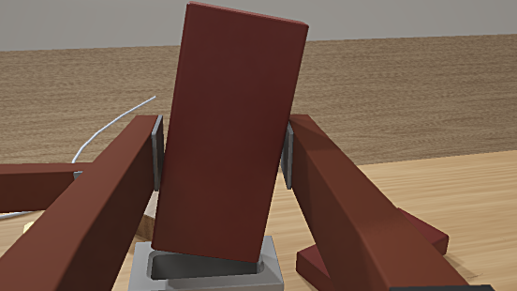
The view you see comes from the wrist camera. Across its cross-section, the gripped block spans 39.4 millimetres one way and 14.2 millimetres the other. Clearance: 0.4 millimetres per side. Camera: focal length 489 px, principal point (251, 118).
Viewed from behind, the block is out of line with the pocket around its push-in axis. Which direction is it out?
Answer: Clockwise
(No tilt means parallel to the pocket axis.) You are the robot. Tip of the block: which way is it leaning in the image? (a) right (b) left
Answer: b
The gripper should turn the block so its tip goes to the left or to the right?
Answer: So the tip goes to the right.
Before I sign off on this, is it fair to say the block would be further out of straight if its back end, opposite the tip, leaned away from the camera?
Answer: Yes
